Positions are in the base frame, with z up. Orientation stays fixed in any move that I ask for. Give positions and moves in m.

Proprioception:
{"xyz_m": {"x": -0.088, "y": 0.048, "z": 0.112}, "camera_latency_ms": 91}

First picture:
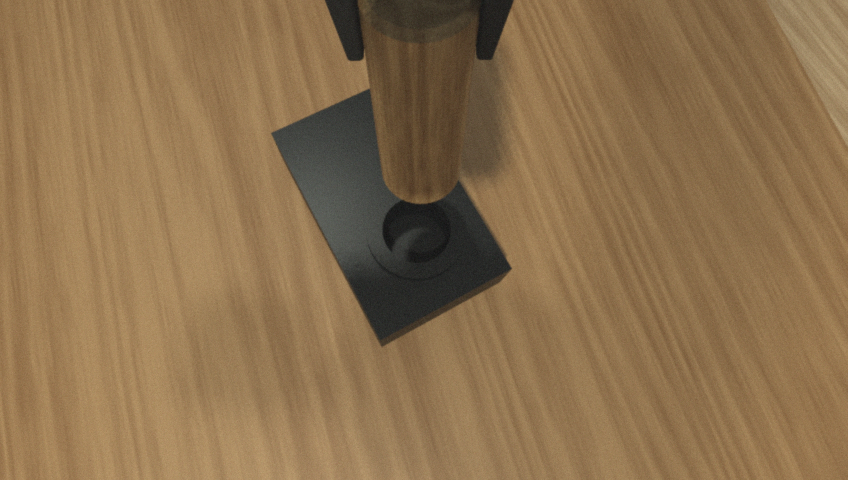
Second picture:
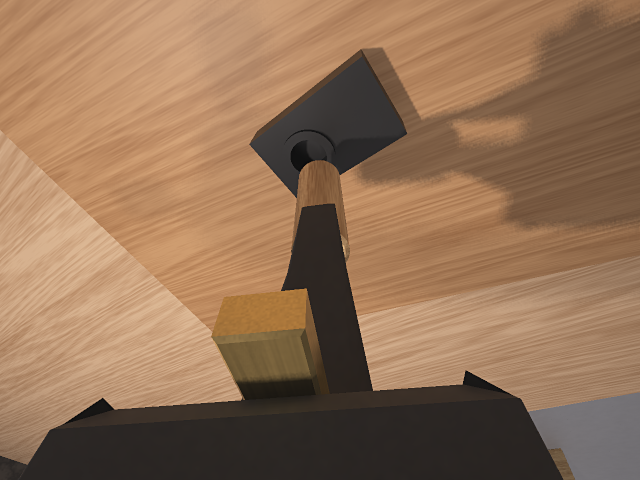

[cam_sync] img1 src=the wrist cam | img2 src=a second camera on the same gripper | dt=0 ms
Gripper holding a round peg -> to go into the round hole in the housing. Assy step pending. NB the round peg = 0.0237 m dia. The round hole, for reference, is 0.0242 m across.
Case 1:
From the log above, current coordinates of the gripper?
{"x": -0.088, "y": 0.048, "z": 0.112}
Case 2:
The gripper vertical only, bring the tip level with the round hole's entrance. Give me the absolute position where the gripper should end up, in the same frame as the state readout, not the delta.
{"x": -0.088, "y": 0.048, "z": 0.082}
